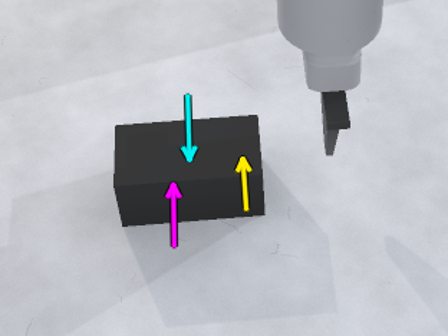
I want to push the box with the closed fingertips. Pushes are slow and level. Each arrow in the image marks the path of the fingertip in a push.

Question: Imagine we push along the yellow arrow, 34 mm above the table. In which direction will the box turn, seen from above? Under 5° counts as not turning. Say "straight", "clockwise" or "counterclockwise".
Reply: counterclockwise
